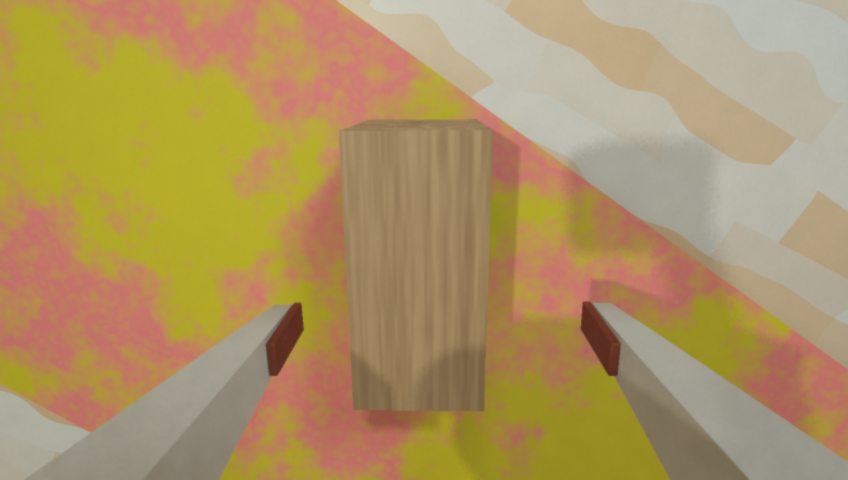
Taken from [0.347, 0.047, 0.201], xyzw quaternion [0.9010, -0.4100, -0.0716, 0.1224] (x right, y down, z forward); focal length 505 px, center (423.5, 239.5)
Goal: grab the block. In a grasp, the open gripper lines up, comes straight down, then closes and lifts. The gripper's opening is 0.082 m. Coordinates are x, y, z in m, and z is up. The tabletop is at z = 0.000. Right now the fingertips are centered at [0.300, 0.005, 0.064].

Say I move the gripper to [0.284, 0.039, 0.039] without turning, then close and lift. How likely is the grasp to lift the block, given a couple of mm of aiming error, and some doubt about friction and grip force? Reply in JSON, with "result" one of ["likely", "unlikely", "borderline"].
{"result": "unlikely"}
